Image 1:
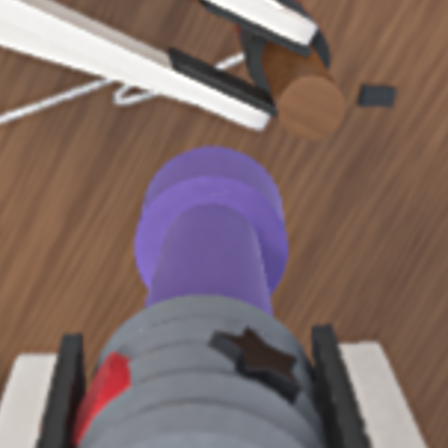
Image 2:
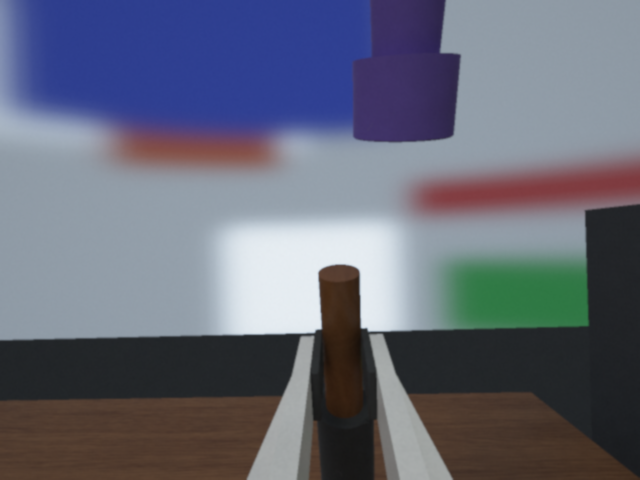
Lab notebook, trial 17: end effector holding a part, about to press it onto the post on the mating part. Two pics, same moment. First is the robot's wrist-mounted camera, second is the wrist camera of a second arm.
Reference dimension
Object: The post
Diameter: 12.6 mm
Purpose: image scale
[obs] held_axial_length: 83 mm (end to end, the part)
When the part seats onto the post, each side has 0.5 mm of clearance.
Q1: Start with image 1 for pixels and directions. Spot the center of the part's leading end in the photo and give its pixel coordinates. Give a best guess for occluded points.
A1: (212, 213)
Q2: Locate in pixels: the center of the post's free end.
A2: (311, 108)
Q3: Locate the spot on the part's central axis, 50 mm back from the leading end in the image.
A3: (205, 362)
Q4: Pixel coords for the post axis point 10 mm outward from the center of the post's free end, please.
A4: (317, 121)
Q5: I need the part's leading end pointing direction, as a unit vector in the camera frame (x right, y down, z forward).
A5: [0.06, -0.19, 0.98]
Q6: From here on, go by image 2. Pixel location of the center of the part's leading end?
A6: (402, 136)
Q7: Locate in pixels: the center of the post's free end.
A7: (338, 272)
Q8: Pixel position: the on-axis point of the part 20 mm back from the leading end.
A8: (406, 34)
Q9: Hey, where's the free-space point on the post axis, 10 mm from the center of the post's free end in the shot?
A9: (337, 240)
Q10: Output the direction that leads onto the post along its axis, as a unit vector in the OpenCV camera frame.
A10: [0.06, 0.94, 0.33]
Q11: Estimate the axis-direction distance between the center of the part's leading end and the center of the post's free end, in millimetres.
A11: 39.0 mm
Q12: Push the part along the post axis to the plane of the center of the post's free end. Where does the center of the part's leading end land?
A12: (399, 293)
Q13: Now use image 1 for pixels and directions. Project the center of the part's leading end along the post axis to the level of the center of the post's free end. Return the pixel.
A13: (208, 145)
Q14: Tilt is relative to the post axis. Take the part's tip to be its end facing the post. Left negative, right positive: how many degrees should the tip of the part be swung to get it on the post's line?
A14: -2.0°
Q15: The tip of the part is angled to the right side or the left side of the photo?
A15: It is angled to the right side.
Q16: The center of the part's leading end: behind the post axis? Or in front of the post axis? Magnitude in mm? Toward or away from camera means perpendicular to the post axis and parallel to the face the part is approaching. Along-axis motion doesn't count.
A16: Behind, 2.3 mm
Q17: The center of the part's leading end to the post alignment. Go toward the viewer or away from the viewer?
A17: Toward
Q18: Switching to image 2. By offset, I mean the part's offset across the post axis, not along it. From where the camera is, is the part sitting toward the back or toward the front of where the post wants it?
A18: front
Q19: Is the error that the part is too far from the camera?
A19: No
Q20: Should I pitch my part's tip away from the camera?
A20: No.
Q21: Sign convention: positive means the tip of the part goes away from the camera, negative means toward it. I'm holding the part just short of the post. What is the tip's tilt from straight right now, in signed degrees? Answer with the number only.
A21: 1.8
